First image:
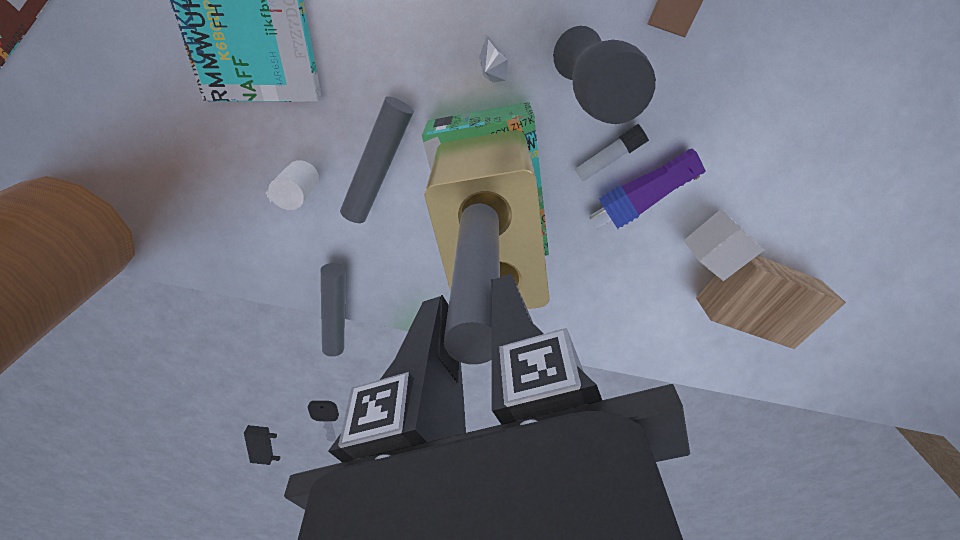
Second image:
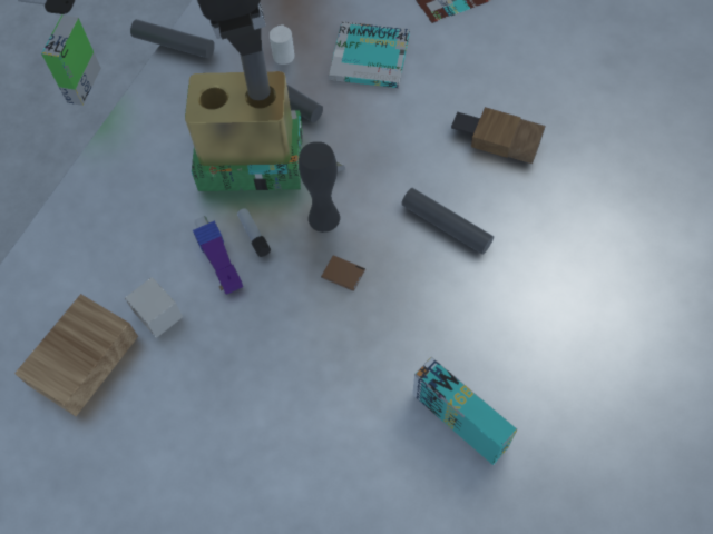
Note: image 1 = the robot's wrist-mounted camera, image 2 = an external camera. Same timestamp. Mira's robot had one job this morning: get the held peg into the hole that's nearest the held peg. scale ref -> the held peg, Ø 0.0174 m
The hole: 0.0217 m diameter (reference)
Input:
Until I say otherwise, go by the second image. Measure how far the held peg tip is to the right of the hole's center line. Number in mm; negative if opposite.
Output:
-0.4
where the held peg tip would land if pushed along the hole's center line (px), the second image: (259, 93)
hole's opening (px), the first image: (485, 216)
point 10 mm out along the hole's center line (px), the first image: (485, 226)
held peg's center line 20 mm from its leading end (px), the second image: (255, 74)
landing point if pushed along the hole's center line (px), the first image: (479, 218)
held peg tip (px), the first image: (479, 221)
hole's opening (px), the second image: (260, 96)
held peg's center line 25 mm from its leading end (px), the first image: (477, 250)
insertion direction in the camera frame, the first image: [0.01, -0.56, 0.83]
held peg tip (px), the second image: (259, 91)
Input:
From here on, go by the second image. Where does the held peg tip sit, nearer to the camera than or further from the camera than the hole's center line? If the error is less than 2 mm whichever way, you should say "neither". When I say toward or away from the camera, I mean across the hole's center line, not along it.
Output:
further
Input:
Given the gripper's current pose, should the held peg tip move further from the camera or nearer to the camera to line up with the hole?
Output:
nearer
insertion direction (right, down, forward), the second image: [0.03, 0.47, 0.88]
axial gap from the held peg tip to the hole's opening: 2.1 mm
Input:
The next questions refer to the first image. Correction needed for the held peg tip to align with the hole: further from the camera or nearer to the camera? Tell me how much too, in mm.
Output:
1.5 mm nearer
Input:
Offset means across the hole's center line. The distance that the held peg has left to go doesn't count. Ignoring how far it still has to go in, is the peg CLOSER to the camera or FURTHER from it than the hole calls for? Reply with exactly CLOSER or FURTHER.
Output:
FURTHER
